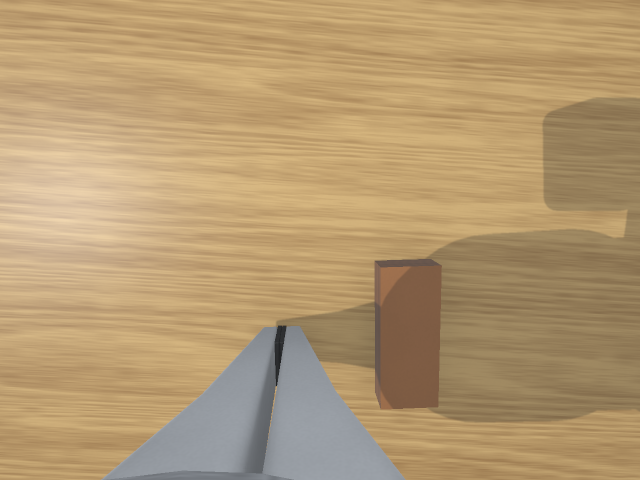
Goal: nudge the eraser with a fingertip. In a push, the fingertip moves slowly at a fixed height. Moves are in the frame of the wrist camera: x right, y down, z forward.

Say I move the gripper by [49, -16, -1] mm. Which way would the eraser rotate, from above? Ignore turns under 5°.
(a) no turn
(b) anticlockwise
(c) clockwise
c

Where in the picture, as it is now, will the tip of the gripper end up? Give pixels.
[408, 303]

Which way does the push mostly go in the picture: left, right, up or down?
right

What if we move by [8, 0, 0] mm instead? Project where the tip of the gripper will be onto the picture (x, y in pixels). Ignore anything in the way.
[302, 345]

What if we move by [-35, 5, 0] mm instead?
[194, 358]

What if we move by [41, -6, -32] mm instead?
[406, 354]

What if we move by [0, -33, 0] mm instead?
[282, 261]
